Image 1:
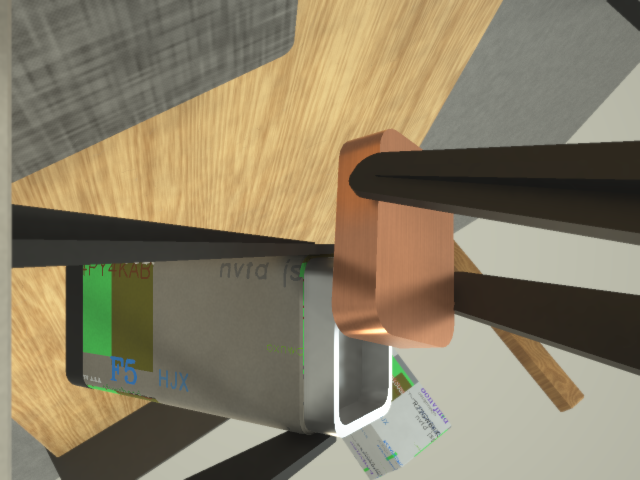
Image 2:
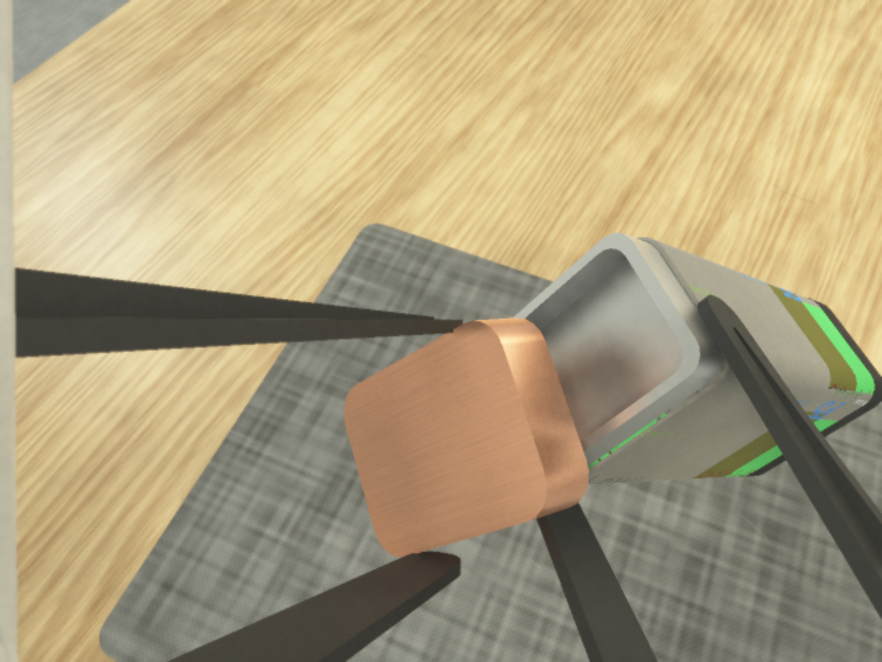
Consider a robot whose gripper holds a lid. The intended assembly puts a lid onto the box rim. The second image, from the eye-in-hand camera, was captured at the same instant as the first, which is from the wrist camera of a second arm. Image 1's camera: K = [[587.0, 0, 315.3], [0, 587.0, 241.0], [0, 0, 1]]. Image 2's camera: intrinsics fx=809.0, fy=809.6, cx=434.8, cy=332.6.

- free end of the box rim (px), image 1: (365, 341)
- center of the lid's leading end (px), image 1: (377, 246)
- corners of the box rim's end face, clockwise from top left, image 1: (334, 258), (391, 256), (391, 410), (334, 442)
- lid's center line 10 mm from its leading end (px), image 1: (411, 241)
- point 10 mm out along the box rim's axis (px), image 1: (399, 344)
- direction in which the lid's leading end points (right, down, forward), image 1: [-0.77, 0.13, 0.62]
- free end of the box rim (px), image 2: (573, 359)
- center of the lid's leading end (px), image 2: (476, 437)
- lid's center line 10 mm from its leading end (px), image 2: (441, 444)
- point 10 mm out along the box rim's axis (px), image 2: (543, 355)
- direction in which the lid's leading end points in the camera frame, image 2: [0.72, -0.06, 0.69]
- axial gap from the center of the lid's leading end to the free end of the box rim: 5 mm
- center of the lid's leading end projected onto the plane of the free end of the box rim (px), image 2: (490, 437)
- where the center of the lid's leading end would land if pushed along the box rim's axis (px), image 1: (362, 246)
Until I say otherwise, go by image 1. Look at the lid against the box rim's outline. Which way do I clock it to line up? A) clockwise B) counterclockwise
B
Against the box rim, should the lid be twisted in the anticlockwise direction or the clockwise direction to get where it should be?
anticlockwise
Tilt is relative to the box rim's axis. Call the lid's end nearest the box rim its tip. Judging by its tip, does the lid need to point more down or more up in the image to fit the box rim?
up
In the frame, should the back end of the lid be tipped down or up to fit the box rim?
down
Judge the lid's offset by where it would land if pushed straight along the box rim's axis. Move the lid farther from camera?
Yes
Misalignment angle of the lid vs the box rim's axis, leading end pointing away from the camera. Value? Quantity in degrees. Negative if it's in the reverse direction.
7
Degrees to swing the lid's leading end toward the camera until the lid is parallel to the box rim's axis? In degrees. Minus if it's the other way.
7
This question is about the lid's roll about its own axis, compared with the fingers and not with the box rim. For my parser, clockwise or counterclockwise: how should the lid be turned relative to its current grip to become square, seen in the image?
clockwise
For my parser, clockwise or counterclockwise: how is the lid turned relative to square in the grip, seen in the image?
counterclockwise
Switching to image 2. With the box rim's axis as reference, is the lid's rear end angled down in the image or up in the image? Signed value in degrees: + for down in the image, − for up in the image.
9
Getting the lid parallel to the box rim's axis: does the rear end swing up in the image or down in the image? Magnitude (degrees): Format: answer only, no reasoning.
up, 9°
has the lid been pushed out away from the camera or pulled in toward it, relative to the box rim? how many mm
pushed out away from the camera, 19 mm
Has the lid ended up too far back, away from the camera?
Yes
